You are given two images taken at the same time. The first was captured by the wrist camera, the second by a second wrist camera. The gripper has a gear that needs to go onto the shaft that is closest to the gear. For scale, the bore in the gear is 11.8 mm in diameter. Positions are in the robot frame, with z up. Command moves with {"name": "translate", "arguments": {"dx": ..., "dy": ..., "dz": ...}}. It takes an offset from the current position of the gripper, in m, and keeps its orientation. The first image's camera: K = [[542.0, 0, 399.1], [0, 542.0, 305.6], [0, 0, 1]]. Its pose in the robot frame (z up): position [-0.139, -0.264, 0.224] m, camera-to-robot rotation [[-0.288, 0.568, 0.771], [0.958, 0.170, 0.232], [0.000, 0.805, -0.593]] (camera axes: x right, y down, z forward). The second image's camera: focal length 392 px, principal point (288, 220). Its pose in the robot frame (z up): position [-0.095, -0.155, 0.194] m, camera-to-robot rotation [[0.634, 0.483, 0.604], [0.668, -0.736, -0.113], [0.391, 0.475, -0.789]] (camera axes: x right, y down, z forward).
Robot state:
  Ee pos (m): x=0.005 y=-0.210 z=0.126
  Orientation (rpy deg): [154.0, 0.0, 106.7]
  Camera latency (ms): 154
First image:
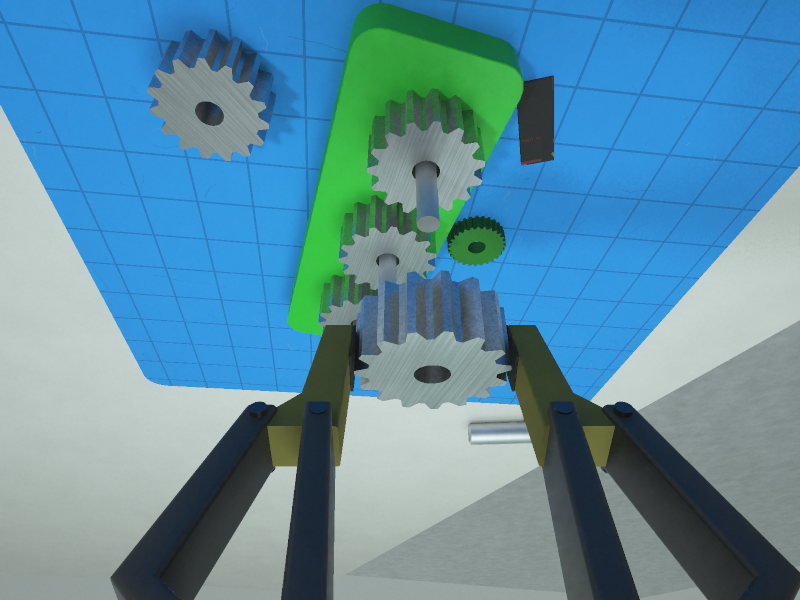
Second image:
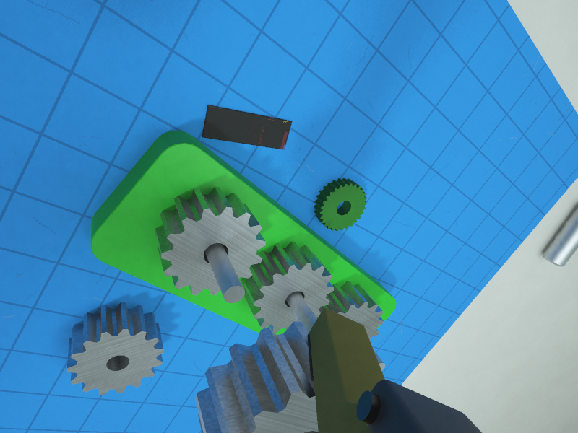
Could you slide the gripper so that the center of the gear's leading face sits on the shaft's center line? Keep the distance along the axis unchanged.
{"name": "translate", "arguments": {"dx": -0.001, "dy": 0.001, "dz": 0.000}}
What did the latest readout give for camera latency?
154 ms
